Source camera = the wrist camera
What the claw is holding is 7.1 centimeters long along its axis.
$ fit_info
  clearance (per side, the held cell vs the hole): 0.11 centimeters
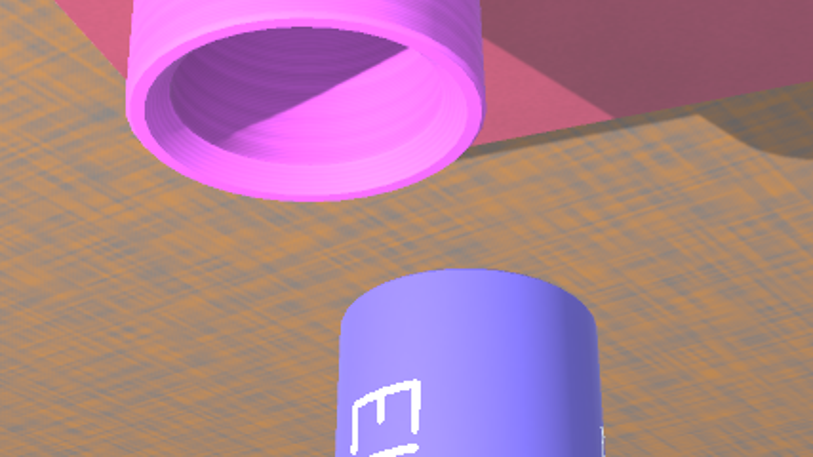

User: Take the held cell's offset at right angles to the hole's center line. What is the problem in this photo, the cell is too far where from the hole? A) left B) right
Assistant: B

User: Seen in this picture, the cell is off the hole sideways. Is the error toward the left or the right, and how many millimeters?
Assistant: Toward the right, 13.2 mm

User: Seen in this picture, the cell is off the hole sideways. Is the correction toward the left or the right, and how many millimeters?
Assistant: Toward the left, 13.2 mm

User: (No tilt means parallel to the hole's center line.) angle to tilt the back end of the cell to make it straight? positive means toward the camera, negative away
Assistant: -4°

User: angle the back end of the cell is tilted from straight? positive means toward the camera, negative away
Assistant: +4°

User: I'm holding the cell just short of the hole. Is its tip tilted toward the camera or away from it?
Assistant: Away from the camera.

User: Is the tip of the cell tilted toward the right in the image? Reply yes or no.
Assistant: yes

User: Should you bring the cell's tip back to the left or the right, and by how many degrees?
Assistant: The left, 2°

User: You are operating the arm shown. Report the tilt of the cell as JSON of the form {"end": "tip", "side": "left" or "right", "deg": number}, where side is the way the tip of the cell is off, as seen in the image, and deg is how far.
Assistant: {"end": "tip", "side": "right", "deg": 2}

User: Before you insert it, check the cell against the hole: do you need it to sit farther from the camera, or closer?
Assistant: Closer
